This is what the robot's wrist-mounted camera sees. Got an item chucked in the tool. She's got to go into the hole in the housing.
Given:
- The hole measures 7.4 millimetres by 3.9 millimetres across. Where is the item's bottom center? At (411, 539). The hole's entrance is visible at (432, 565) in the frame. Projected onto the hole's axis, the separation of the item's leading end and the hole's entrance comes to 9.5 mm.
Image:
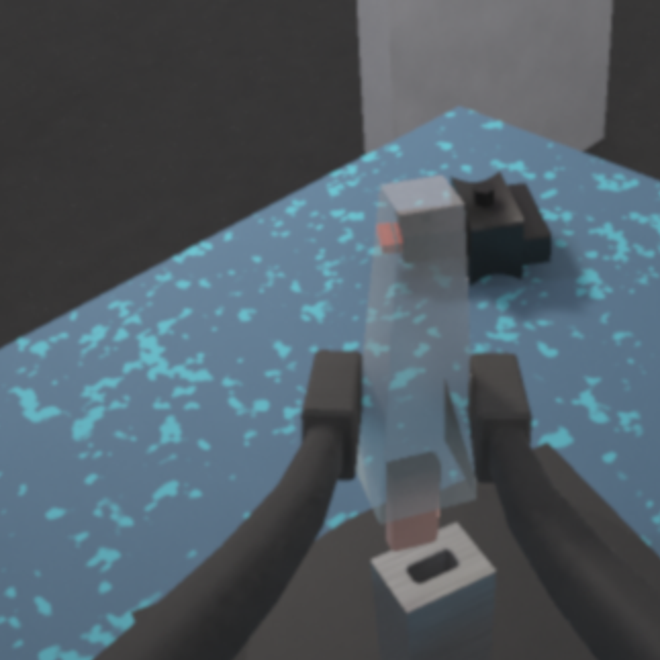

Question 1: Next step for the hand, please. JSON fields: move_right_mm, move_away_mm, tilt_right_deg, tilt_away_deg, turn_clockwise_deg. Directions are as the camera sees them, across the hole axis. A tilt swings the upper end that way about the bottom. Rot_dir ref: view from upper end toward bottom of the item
{"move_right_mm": 2.8, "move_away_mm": 2.5, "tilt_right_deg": -3, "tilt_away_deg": 0, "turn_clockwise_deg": -9}
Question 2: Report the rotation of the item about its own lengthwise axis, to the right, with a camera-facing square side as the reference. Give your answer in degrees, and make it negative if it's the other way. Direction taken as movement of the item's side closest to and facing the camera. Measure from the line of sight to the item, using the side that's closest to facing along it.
21
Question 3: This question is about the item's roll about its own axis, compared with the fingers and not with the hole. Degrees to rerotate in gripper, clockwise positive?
+20°
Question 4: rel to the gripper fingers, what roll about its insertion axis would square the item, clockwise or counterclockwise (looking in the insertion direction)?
clockwise
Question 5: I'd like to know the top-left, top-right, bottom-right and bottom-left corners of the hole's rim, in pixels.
(403, 566), (448, 547), (461, 564), (416, 585)
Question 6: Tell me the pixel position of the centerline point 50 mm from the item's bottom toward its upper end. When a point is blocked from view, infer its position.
(420, 234)
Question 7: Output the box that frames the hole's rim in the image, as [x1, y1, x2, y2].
[403, 547, 461, 585]
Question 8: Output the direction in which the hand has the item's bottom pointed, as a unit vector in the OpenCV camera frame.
[-0.02, 0.88, 0.47]
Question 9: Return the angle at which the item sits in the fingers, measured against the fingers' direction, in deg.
73°
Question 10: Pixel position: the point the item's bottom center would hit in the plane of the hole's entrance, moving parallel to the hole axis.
(413, 579)
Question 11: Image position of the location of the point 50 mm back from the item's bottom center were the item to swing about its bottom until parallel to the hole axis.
(398, 236)
